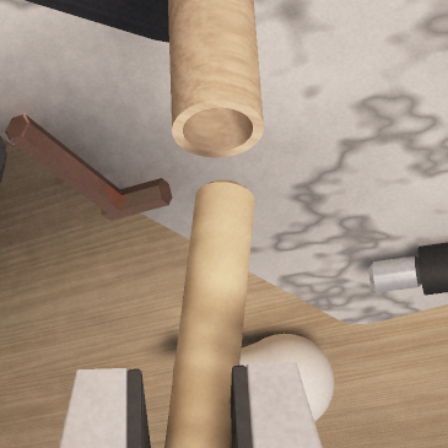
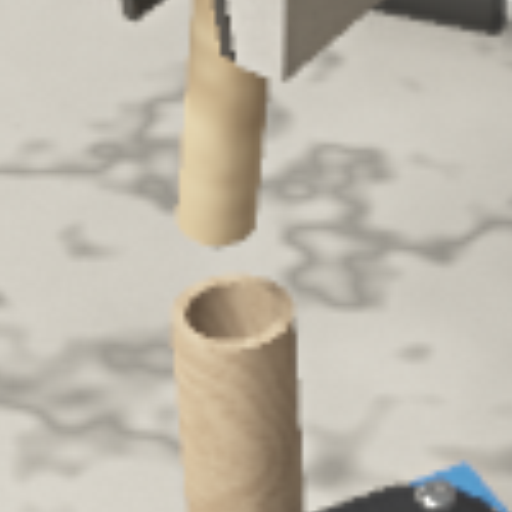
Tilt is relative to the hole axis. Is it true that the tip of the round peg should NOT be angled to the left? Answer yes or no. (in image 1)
no

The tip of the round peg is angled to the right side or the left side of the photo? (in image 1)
It is angled to the right side.

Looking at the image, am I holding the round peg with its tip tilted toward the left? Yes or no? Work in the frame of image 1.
No

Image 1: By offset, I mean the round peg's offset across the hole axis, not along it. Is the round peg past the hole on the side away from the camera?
No
